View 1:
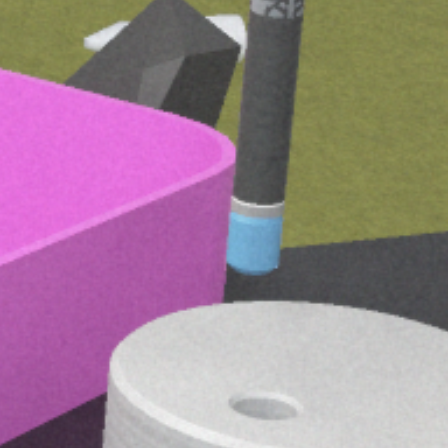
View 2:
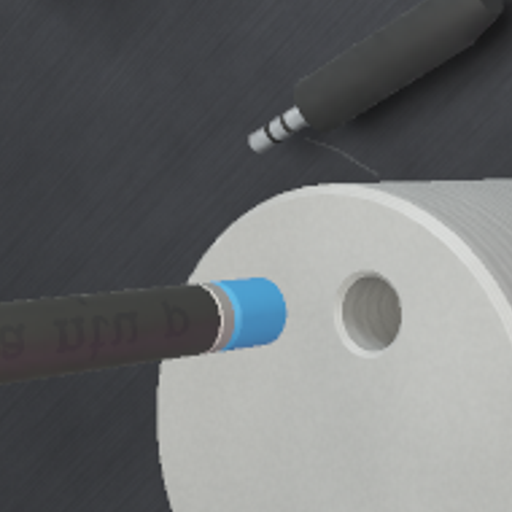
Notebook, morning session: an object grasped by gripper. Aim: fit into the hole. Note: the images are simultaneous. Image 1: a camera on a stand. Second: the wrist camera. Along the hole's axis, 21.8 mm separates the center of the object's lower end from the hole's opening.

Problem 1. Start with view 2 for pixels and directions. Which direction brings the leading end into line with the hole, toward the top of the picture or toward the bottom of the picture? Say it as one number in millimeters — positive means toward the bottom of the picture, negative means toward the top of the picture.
+2.0
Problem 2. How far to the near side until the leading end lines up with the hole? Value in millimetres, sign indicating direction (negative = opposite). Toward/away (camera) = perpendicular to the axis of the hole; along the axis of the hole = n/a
-4.0
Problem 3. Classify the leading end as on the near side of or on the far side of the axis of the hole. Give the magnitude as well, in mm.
4.0 mm to the near side
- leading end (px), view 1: [251, 268]
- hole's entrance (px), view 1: [265, 405]
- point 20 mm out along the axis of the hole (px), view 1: [278, 277]
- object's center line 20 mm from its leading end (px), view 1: [264, 136]
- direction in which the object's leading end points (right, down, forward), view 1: [-0.05, 0.95, 0.32]
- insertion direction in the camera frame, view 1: [-0.05, 0.95, 0.32]
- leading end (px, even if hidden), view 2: [266, 310]
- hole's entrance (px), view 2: [367, 314]
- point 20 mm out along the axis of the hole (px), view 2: [253, 329]
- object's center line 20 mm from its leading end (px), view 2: [127, 327]
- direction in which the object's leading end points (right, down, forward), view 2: [0.48, -0.02, 0.88]
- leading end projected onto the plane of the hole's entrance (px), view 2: [390, 295]
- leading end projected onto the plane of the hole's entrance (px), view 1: [238, 407]
